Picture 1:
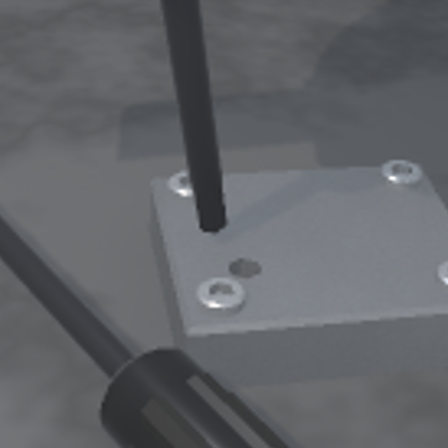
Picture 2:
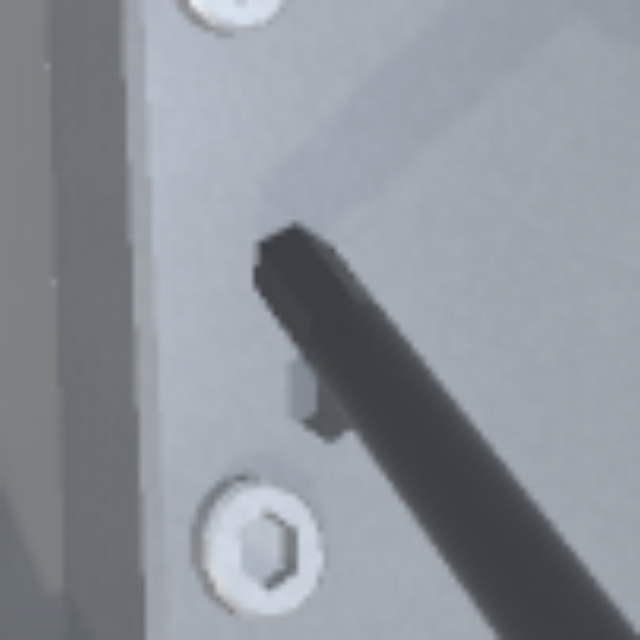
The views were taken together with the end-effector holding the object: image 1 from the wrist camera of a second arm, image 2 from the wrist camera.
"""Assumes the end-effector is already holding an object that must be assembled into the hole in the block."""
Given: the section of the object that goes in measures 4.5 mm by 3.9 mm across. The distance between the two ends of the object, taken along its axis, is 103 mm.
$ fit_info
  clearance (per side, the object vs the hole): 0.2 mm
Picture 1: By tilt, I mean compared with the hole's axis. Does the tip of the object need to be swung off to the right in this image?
No.

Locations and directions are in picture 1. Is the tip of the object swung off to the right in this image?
Yes.

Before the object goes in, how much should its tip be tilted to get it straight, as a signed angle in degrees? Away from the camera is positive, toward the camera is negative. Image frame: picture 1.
-23°

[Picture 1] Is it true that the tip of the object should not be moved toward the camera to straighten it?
No

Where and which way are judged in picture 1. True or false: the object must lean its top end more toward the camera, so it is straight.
False

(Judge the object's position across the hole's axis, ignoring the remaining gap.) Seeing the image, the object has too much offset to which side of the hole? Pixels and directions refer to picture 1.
The left

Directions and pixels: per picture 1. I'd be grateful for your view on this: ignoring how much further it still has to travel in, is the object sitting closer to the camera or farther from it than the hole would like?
farther
